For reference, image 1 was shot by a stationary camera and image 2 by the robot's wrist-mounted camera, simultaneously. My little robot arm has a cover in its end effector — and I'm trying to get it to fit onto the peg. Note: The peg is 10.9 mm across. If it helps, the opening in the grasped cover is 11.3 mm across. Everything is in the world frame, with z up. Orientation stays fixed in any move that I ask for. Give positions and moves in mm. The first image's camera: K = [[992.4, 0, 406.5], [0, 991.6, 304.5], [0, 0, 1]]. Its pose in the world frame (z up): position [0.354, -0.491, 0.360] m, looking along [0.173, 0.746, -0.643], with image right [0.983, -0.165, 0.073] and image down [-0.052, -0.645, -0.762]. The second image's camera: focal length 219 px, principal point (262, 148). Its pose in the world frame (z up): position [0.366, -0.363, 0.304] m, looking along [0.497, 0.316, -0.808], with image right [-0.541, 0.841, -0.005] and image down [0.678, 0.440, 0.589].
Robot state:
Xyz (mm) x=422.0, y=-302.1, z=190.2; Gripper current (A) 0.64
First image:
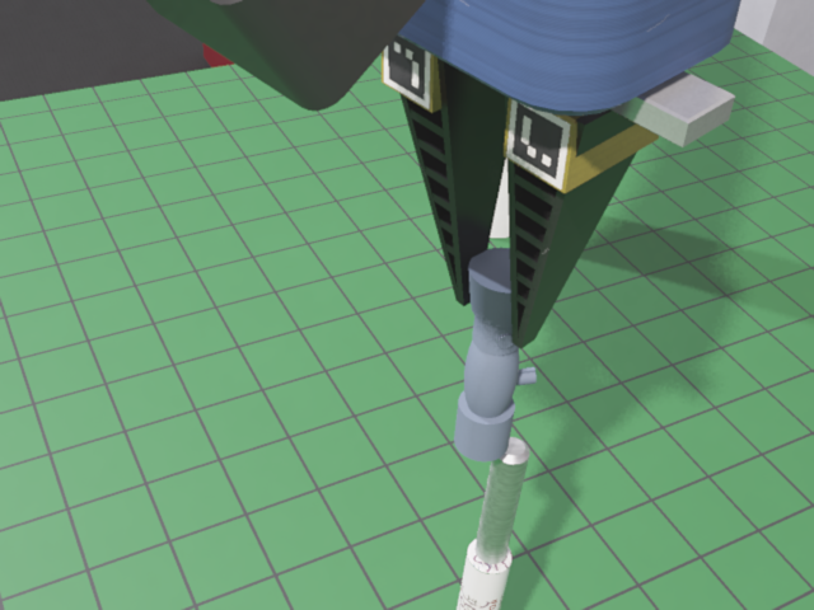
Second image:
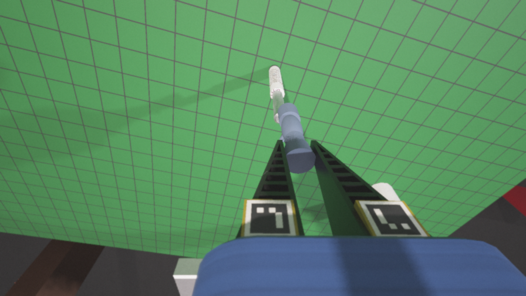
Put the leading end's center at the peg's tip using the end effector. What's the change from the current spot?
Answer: x=10.4, y=0.5, z=-3.9
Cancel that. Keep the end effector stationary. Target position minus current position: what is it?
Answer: x=0.0, y=0.0, z=0.0
